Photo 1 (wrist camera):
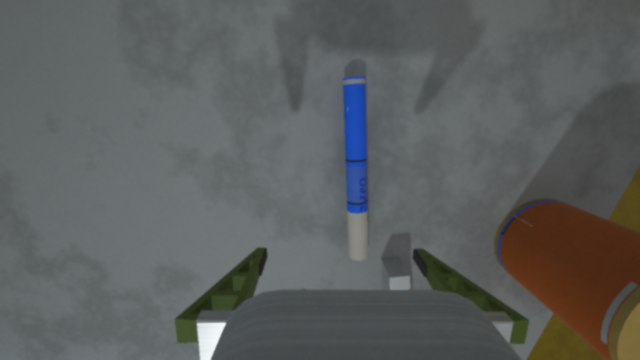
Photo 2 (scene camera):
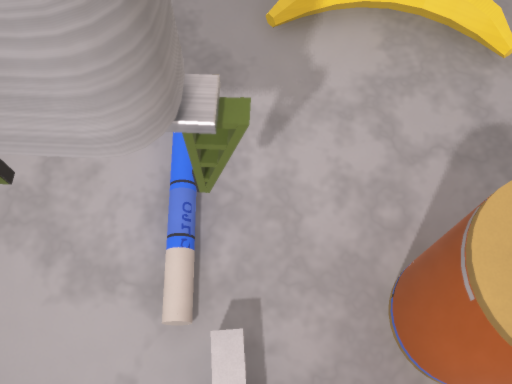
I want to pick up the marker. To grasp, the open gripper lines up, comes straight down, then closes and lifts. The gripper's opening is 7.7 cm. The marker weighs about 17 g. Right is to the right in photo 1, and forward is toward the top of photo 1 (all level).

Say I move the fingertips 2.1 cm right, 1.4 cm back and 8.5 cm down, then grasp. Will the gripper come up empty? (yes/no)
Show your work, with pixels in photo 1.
Open fingertips: (310, 218) and (405, 219)
Their height above the table: 0.5 cm
Way in: clear.
The fingers overlap it by 1.2 cm from their tips.
Width at the pads: 1.5 cm
Once gripped, the pads press on it head-on.
Weight: about 17 g
Center of mass: (356, 173), 3.9 cm horizontally from the middle of where it's gripped
The pads can hold that.
Answer: no

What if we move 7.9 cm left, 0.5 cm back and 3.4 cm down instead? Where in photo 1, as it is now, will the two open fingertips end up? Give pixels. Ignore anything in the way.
(151, 235) and (272, 236)

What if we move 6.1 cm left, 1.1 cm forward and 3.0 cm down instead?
(175, 213) and (301, 214)
